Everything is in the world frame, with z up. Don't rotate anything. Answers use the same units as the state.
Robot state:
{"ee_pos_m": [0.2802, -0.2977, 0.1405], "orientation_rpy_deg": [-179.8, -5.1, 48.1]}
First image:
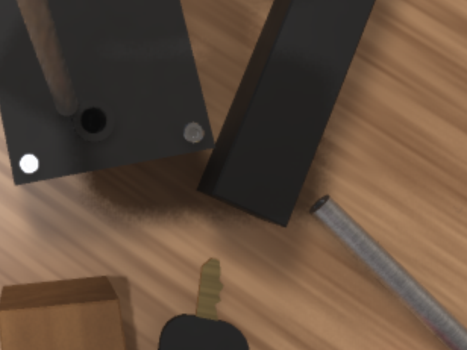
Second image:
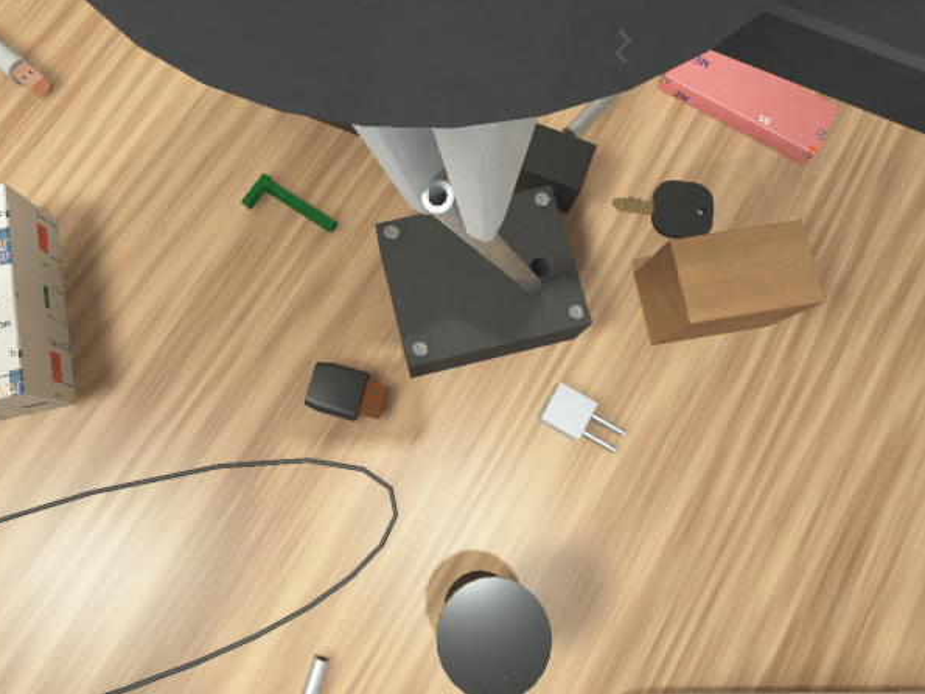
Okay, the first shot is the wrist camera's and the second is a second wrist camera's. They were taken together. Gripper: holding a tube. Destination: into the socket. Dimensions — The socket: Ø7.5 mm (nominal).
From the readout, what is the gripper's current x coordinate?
0.2802 m
